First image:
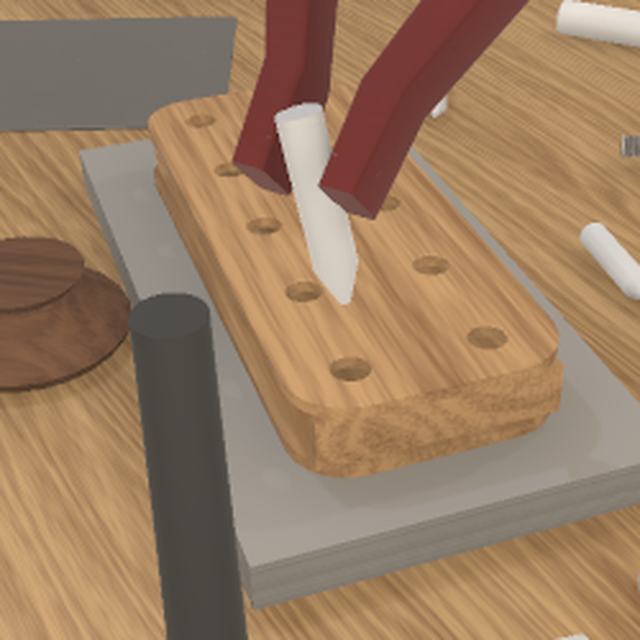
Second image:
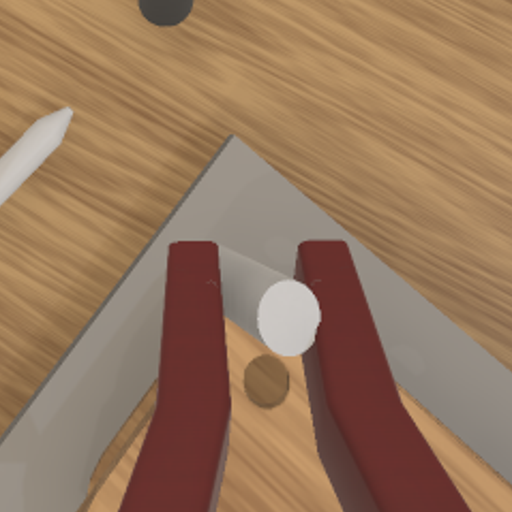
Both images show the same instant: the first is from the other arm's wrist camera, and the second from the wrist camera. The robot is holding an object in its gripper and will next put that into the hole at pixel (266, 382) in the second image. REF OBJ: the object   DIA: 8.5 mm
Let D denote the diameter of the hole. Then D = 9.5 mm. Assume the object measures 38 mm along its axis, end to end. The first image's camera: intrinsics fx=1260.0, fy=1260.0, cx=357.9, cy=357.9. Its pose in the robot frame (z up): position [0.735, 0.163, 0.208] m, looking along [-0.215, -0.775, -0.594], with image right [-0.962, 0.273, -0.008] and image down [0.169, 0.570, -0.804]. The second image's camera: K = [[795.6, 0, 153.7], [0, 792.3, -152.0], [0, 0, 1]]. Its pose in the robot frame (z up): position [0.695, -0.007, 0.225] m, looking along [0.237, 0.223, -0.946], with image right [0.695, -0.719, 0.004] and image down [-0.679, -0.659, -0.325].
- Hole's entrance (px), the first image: (350, 368)
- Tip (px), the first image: (345, 302)
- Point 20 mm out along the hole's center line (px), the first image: (349, 295)
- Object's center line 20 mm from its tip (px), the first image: (321, 206)
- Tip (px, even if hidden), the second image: (199, 264)
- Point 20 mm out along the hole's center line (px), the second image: (281, 416)
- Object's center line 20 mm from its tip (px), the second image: (239, 288)
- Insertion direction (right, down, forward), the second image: [0.00, 0.33, 0.95]
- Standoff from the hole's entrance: 39.8 mm
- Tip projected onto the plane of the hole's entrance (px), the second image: (188, 233)
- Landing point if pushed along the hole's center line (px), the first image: (347, 460)
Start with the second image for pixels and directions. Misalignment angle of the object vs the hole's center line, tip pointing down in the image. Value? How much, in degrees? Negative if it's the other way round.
-1
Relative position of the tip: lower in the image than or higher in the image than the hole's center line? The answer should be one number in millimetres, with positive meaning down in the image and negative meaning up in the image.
-28.0
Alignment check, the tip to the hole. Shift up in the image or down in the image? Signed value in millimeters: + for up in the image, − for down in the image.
-28.0
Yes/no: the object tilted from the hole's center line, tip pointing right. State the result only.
No
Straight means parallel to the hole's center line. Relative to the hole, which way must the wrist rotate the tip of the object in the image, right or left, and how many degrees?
Right, 14 degrees
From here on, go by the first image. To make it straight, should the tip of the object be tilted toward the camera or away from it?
The tip should be tilted 8° away from the camera.
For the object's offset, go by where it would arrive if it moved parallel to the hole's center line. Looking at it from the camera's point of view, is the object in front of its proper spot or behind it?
front
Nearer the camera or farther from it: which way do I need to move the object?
Farther from it.
